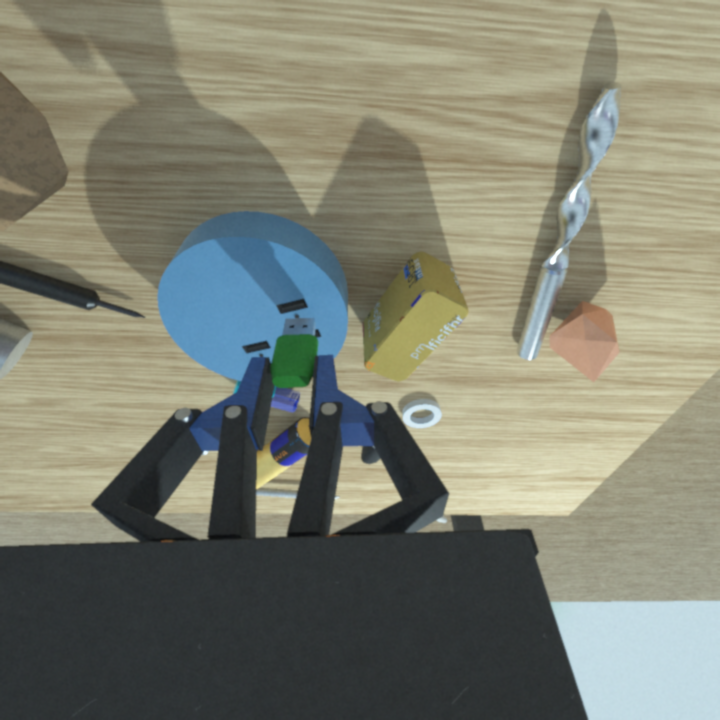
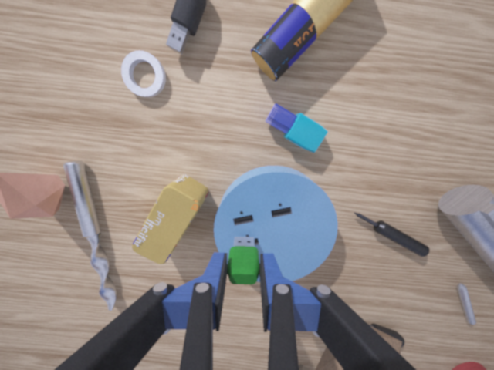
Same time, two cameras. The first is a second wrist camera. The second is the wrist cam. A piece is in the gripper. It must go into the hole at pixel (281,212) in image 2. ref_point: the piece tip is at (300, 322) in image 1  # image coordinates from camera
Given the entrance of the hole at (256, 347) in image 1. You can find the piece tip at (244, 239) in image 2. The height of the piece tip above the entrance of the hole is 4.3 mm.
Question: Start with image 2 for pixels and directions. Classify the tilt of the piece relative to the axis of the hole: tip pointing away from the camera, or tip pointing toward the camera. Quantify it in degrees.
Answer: Toward, 1°
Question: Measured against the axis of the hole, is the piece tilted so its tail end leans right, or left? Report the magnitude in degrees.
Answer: 0°
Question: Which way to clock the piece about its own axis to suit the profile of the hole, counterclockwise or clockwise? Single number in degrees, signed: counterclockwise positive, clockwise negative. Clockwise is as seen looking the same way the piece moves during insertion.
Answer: 14
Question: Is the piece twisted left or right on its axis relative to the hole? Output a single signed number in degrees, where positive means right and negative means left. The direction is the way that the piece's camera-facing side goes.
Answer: 14
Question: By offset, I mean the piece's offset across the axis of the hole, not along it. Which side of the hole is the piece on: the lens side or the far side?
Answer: the far side
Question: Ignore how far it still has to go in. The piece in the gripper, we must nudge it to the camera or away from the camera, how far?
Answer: To the camera, 12.8 mm.
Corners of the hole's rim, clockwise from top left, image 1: (241, 346), (266, 340), (271, 348), (246, 353)
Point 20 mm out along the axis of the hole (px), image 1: (248, 380)
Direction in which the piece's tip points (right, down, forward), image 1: [-0.02, -0.69, 0.73]
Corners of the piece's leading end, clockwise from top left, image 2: (234, 236), (254, 236), (253, 243), (234, 242)
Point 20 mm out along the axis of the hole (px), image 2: (287, 227)
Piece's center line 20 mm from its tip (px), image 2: (243, 260)
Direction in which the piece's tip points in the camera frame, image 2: [-0.01, -0.30, 0.95]
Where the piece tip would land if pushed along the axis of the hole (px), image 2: (244, 236)
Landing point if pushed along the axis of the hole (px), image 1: (301, 315)
